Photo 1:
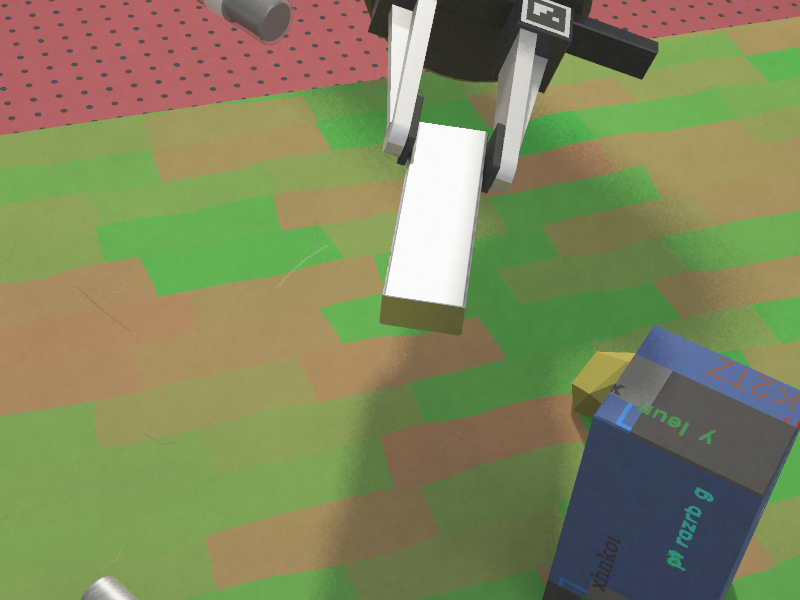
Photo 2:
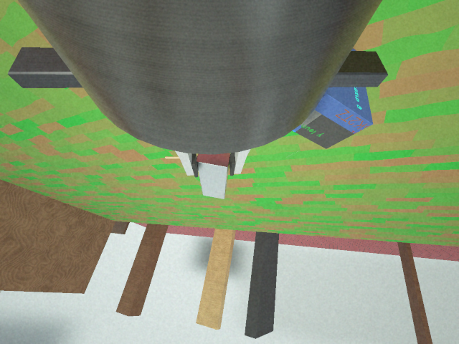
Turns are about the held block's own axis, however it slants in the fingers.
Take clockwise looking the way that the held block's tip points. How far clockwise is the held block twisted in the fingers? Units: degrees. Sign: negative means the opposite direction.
14
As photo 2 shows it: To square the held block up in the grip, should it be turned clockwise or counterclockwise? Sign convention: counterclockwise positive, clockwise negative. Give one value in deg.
14
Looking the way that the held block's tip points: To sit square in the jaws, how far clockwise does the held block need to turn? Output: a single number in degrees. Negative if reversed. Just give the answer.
-14
